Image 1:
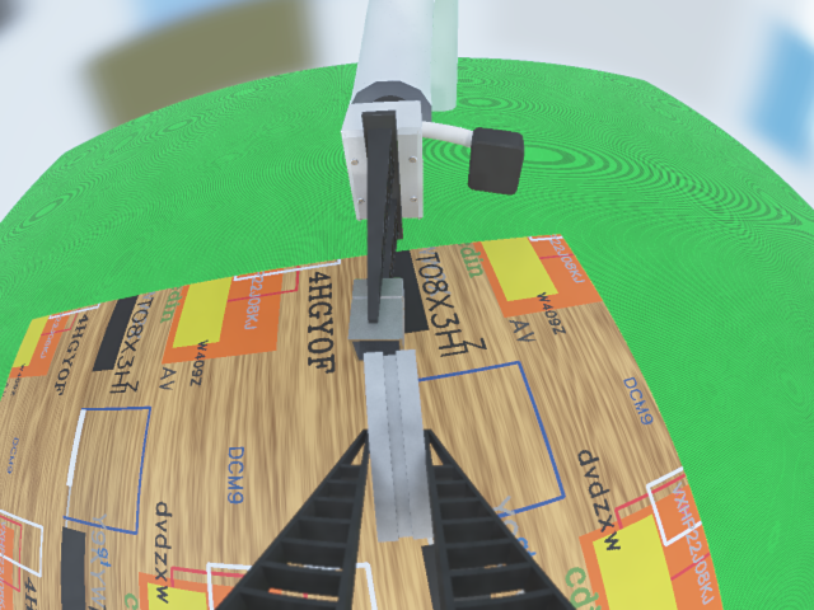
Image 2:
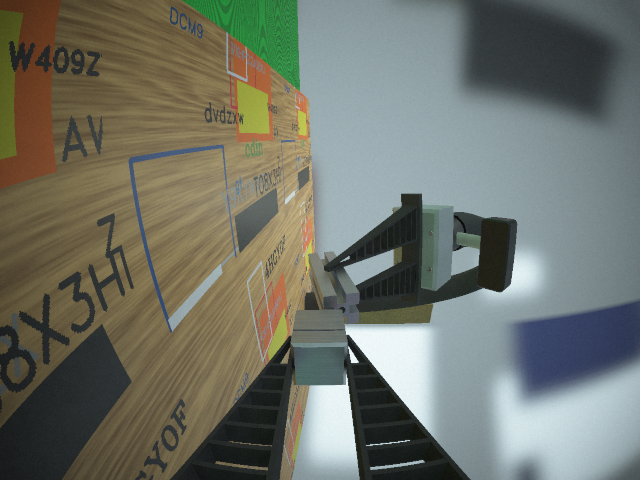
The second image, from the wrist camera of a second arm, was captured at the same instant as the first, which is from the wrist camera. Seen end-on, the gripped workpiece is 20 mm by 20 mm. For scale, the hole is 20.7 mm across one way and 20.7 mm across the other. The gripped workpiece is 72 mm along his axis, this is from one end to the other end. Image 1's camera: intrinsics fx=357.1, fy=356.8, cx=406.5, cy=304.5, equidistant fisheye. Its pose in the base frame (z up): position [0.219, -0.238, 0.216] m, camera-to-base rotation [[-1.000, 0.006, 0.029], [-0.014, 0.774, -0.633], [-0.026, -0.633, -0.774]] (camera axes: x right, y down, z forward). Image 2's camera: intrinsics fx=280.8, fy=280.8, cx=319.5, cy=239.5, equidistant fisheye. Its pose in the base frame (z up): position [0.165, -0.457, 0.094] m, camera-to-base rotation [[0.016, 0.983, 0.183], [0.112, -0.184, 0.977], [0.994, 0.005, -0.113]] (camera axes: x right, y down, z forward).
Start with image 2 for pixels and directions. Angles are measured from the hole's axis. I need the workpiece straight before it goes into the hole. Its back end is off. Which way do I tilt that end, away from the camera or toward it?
Away from the camera.
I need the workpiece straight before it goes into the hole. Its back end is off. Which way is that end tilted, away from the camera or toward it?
Toward the camera.
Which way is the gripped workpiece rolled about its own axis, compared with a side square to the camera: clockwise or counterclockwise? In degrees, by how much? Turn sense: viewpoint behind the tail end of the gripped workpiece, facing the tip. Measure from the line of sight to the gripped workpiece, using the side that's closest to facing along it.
counterclockwise, 19°
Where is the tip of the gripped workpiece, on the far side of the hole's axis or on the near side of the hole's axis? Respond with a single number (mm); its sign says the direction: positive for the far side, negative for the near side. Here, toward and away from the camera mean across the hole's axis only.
-5.8
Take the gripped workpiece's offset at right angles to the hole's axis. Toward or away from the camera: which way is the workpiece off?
Toward the camera
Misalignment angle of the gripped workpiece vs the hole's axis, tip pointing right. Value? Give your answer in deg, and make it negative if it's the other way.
8
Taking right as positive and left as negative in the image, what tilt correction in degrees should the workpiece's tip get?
-8°
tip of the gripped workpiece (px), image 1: [389, 358]
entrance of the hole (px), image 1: [377, 351]
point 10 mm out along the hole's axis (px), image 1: [376, 371]
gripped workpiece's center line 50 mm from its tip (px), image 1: [400, 480]
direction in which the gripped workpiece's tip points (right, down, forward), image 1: [-0.09, -0.91, 0.41]
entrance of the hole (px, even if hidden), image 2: [319, 329]
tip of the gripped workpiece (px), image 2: [341, 310]
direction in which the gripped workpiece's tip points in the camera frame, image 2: [0.15, 0.27, -0.95]
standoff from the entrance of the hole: 9.4 mm
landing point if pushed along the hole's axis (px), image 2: [343, 317]
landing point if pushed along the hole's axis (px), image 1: [390, 338]
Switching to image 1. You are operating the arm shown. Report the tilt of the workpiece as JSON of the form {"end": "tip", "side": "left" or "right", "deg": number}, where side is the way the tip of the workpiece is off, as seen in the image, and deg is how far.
{"end": "tip", "side": "left", "deg": 6}
